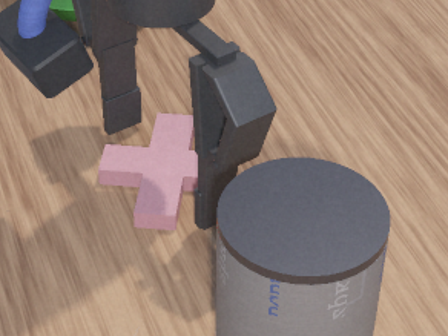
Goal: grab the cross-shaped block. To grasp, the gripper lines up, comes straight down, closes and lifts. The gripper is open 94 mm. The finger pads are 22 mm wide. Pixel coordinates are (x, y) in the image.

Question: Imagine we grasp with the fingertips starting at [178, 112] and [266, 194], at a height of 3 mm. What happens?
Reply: It slips out as the fingers close.
